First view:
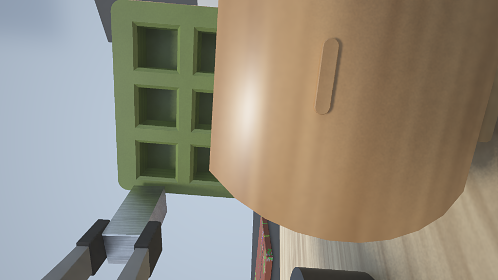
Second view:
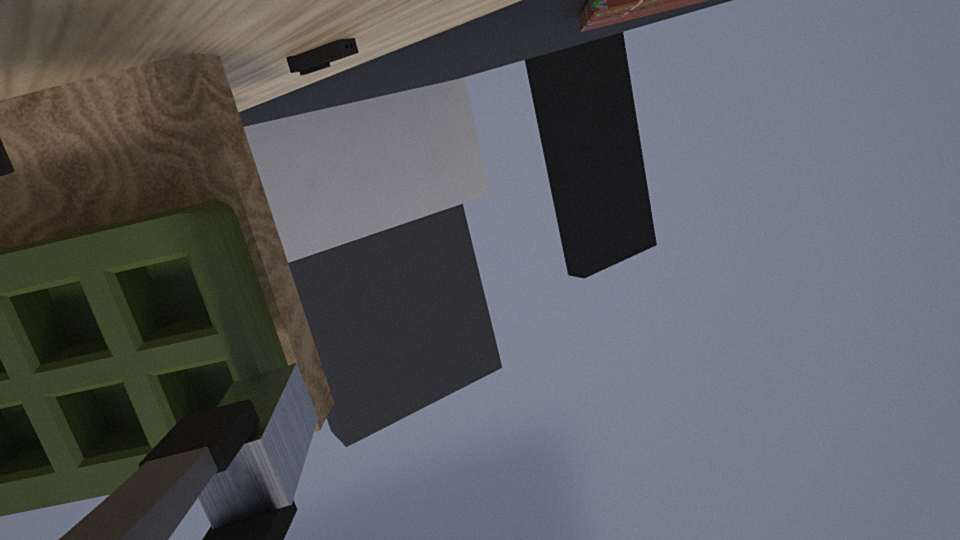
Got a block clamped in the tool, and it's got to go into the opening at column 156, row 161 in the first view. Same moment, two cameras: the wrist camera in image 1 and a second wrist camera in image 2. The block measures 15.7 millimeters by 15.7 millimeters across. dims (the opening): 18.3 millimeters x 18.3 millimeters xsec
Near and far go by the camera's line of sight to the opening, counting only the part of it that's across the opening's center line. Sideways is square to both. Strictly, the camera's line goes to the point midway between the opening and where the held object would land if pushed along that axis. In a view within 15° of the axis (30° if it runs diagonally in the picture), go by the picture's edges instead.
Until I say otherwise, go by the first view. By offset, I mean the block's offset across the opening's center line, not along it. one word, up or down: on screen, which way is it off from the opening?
down
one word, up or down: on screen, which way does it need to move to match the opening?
up
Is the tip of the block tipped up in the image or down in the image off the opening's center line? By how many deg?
8° up
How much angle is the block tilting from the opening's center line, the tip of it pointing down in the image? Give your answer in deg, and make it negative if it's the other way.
-8
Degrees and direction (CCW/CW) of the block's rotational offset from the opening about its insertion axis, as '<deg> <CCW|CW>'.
3 CCW
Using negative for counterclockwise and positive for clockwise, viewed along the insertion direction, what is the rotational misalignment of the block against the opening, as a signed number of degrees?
-3°
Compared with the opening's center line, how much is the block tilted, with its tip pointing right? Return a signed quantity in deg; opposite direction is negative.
0
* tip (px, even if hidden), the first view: [151, 198]
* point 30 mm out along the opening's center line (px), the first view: [134, 187]
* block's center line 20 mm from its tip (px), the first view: [137, 223]
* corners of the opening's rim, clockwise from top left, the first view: [138, 143], [175, 146], [174, 179], [139, 177]
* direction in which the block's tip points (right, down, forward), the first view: [0.00, -0.40, 0.92]
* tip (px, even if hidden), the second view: [276, 399]
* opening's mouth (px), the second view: [201, 403]
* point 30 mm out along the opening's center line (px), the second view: [134, 475]
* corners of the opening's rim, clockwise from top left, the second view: [153, 378], [223, 363], [247, 427], [179, 441]
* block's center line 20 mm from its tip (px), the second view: [257, 440]
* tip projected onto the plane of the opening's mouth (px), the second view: [279, 396]
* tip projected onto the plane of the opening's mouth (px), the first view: [152, 196]
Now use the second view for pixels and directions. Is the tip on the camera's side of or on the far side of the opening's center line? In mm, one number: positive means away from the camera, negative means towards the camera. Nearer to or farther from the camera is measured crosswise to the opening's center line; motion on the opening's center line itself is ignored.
-14.2
